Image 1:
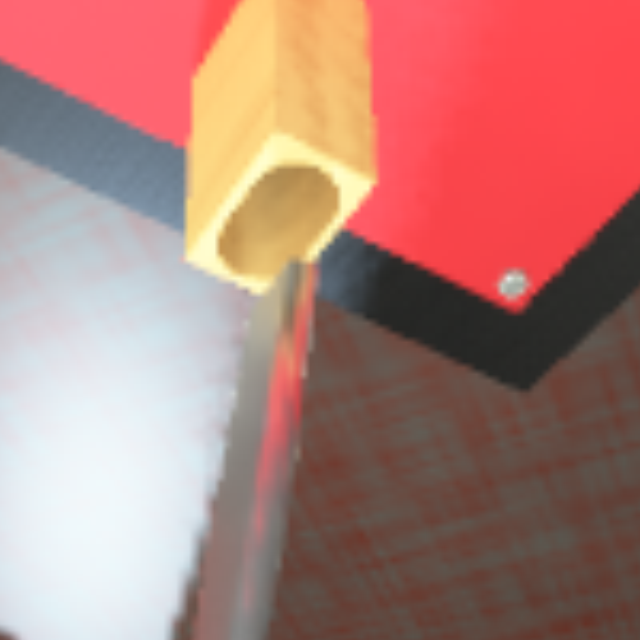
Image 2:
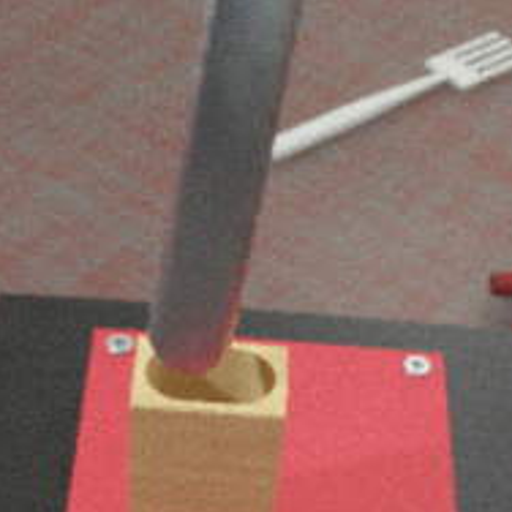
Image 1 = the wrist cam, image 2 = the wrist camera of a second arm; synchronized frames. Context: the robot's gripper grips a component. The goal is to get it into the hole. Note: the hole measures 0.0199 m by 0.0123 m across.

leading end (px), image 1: [285, 280]
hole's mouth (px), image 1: [277, 223]
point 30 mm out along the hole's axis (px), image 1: [277, 385]
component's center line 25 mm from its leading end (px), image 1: [269, 386]
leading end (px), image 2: [183, 366]
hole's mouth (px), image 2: [210, 374]
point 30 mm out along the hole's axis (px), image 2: [221, 216]
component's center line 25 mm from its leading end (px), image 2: [213, 218]
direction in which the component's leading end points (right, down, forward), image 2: [-0.12, 0.76, 0.63]
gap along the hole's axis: 0.0048 m
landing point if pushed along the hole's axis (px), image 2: [182, 390]
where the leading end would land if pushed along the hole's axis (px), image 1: [285, 256]
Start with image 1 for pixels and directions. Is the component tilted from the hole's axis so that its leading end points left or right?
right
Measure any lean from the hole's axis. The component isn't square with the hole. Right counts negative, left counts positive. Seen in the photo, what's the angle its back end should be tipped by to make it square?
-5°
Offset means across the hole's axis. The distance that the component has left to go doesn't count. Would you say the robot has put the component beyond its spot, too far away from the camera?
Yes
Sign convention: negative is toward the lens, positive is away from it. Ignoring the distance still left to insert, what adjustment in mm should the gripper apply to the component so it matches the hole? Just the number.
-5.5
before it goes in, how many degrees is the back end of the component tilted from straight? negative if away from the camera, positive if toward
+11°
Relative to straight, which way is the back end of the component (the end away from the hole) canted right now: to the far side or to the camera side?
Camera side
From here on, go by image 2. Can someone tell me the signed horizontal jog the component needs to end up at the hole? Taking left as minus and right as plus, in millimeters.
+4.1 mm
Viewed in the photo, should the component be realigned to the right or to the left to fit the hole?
Right
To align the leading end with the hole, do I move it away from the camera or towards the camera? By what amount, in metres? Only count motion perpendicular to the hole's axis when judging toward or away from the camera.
away, 0.0038 m
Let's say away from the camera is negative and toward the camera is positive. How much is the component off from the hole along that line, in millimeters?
+3.8 mm
